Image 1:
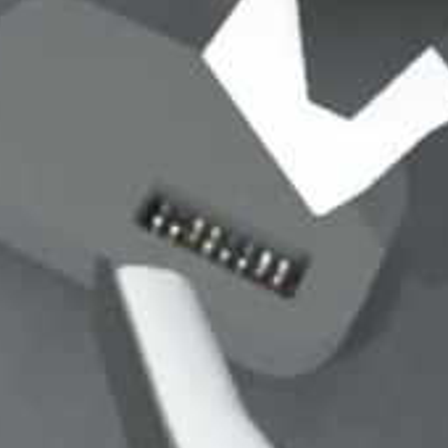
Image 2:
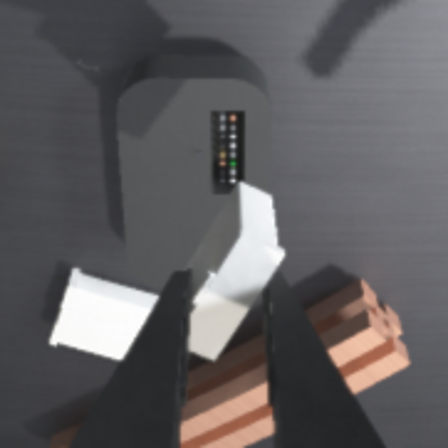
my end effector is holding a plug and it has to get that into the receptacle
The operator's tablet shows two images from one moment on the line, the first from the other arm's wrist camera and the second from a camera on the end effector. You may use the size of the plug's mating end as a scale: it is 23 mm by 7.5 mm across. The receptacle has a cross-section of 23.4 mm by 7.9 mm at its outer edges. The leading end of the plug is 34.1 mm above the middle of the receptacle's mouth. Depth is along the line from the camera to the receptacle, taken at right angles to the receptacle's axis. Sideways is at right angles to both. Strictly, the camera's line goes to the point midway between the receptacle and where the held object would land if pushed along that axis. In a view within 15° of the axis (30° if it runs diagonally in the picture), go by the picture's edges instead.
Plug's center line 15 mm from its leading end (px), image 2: (227, 271)

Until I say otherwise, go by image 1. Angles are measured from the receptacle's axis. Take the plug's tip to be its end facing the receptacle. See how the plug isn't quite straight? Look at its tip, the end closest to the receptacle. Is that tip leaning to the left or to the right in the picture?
Left
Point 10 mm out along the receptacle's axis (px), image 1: (233, 205)
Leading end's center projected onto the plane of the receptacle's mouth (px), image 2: (227, 145)
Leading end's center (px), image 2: (227, 234)
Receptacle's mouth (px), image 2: (228, 153)
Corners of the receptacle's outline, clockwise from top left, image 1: (156, 176), (314, 254), (291, 302), (131, 222)

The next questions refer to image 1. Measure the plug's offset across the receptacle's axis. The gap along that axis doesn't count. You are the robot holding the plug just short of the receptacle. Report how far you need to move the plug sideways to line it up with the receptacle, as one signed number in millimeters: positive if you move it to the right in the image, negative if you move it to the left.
-2.2 mm

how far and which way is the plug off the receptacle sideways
2.2 mm right
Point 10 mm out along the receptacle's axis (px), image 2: (228, 177)

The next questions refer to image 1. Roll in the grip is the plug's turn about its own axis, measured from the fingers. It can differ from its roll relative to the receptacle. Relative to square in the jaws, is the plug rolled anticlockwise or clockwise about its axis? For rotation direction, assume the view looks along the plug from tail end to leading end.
Clockwise

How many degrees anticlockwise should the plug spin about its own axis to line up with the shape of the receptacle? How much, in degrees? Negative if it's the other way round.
28

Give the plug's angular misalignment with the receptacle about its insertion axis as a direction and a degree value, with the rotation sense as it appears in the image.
clockwise 28 deg
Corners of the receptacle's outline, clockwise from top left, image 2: (210, 110), (245, 110), (244, 194), (211, 194)
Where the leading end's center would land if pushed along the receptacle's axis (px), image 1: (237, 244)
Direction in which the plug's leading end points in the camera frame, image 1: [-0.15, 0.45, 0.88]
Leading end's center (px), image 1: (282, 119)
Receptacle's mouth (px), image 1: (222, 238)
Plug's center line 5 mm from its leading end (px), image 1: (298, 102)

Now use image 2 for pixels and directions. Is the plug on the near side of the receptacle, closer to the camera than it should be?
Yes

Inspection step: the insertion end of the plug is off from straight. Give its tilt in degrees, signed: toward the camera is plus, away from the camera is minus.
-11°

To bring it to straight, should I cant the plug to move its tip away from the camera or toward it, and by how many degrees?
Tip toward the camera, 11°
